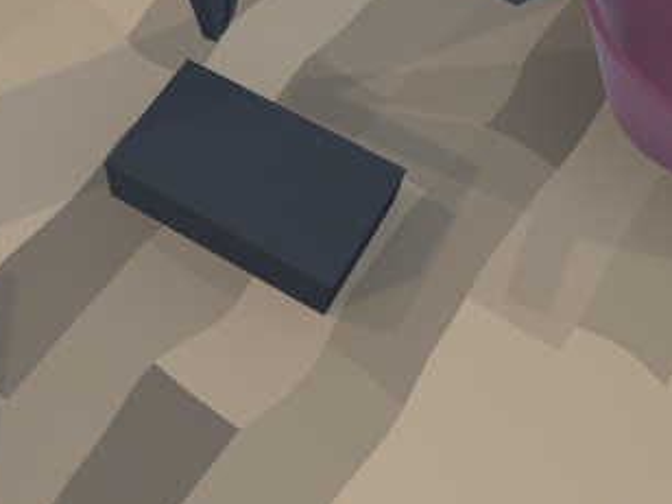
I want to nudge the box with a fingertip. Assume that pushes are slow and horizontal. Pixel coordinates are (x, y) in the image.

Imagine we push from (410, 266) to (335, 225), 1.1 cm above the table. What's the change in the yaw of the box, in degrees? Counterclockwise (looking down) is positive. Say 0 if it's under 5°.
0
